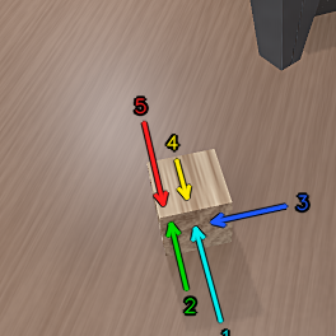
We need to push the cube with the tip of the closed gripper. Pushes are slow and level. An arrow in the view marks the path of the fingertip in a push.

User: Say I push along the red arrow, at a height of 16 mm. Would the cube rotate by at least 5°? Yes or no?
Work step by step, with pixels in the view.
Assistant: The push goes from (144, 123) to (163, 204).
In the view, it goes mostly down.
The center of mass is at (190, 202).
The push's line passes left of the center of mass.
Pushing down, left of the center of mass, turns it counterclockwise.
Answer: Yes
